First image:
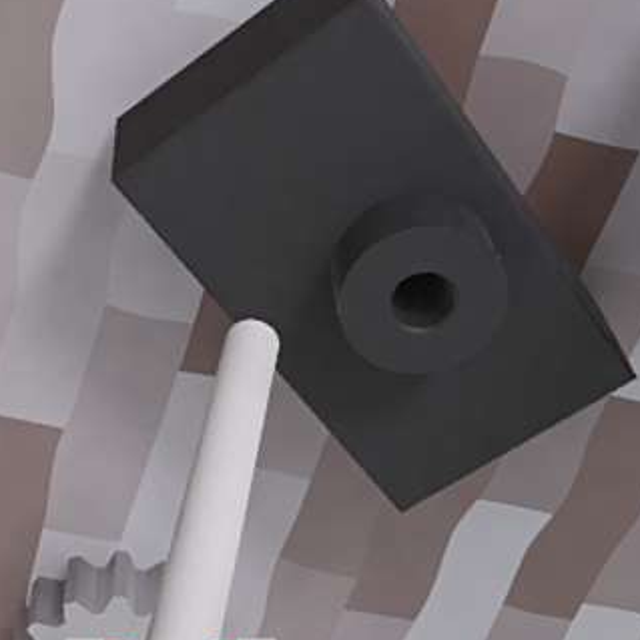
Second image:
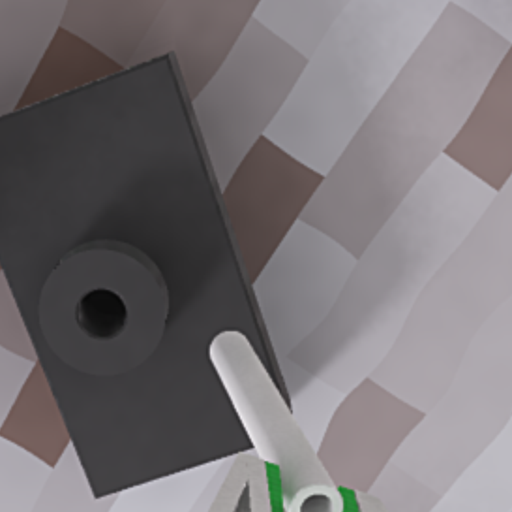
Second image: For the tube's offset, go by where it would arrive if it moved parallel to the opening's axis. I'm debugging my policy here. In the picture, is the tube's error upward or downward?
Downward
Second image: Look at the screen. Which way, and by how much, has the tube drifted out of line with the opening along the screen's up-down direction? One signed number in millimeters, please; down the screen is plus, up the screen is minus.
+5.0 mm
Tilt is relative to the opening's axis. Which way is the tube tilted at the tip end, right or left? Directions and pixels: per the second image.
Left
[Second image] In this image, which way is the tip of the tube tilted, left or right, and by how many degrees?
Left, 9 degrees
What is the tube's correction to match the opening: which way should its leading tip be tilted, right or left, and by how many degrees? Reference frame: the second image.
Right, 9 degrees
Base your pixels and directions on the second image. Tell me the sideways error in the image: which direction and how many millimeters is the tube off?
Right, 23.3 mm
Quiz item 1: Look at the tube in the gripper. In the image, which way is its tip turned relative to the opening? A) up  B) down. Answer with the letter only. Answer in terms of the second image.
A
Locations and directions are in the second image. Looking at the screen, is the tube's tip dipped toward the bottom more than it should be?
No
